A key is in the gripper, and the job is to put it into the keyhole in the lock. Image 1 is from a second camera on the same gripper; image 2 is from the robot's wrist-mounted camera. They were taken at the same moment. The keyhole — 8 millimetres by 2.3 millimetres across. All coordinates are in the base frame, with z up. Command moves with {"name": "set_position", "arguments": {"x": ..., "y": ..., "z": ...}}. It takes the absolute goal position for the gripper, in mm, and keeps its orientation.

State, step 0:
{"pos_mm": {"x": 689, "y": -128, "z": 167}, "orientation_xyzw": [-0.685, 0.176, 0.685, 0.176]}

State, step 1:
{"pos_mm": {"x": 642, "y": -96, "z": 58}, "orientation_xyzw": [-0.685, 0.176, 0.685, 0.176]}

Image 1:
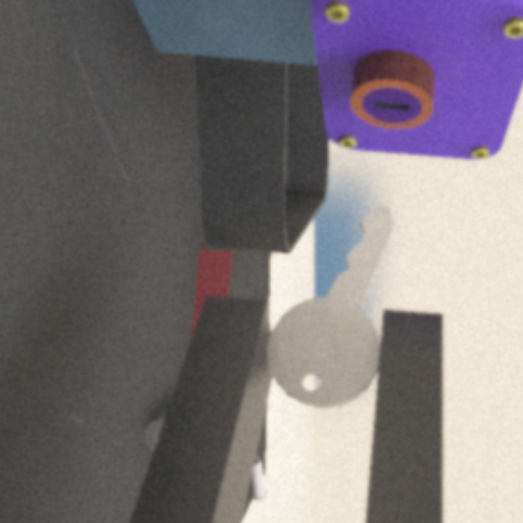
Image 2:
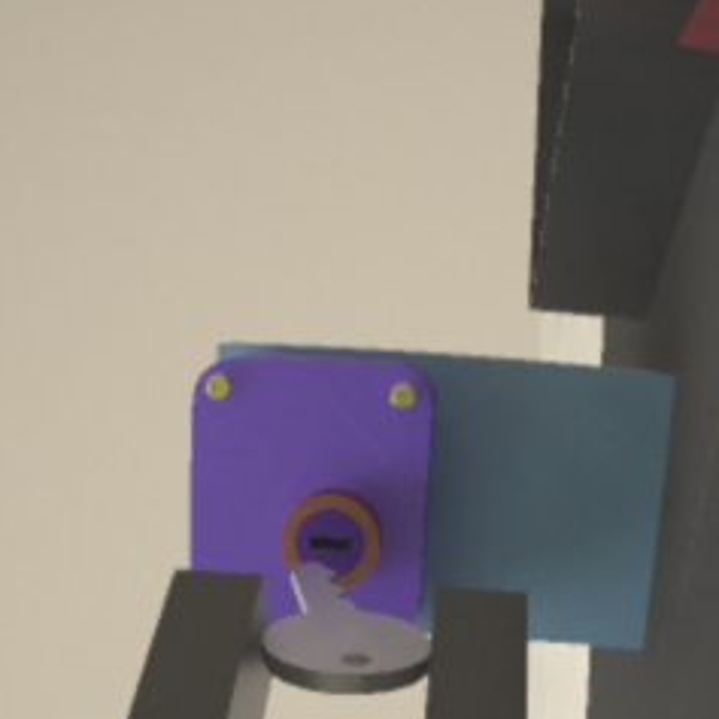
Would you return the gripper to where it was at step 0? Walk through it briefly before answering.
Now at {"x": 642, "y": -96, "z": 58}
Move by {"x": 47, "y": -32, "z": 109}
x: 642 + 47 = 689
y: -96 - 32 = -128
z: 58 + 109 = 167
So: {"name": "set_position", "arguments": {"x": 689, "y": -128, "z": 167}}
